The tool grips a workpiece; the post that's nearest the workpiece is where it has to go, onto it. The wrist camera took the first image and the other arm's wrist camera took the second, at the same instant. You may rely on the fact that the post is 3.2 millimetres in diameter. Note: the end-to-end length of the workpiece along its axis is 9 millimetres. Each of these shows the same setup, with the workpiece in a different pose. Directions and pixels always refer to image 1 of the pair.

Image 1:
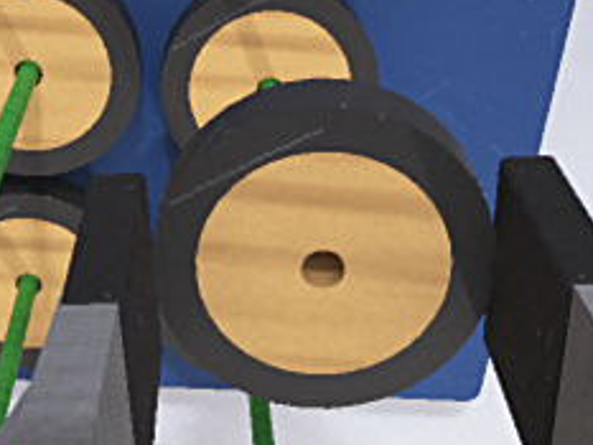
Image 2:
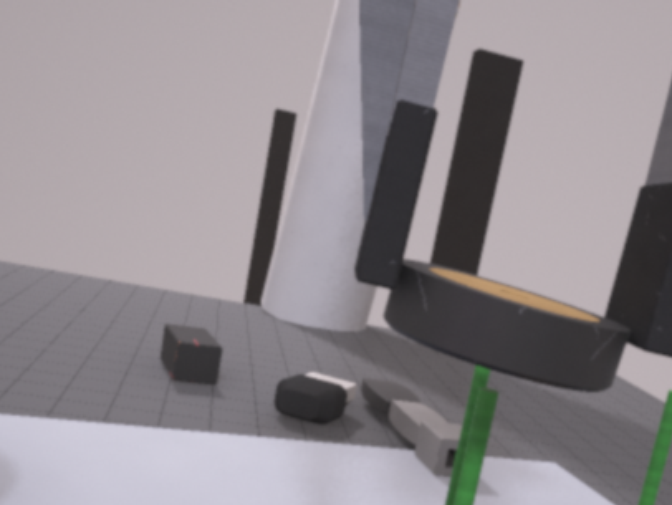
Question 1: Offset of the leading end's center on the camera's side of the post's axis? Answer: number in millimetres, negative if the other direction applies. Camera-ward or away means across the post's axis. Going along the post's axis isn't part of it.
5
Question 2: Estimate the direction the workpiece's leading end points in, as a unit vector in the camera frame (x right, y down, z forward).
[0.04, -0.48, 0.88]

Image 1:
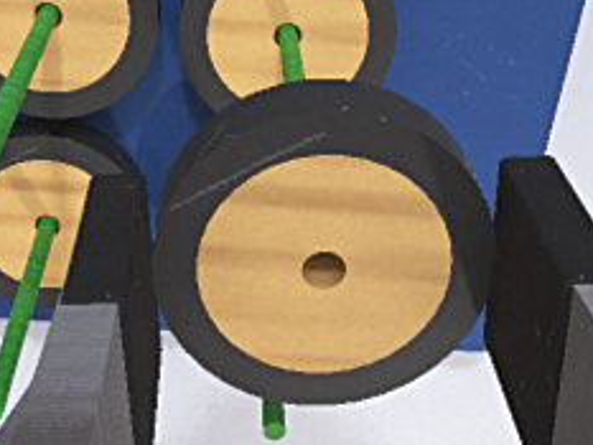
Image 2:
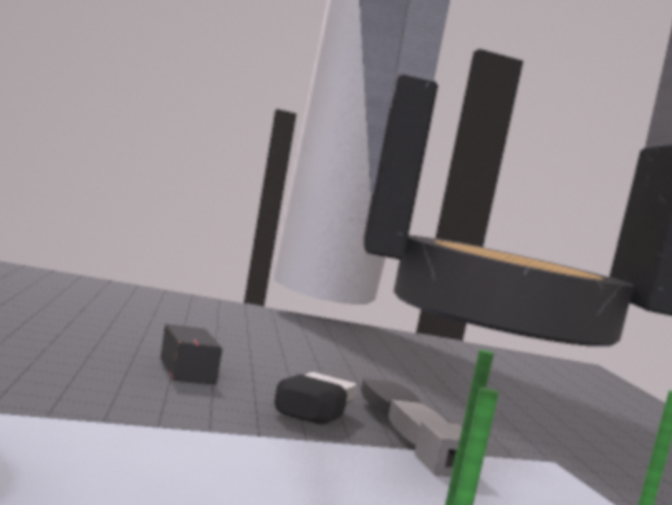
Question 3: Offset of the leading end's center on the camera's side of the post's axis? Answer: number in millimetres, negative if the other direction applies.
0
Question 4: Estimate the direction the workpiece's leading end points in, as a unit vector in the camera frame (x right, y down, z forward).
[0.00, -0.51, 0.86]
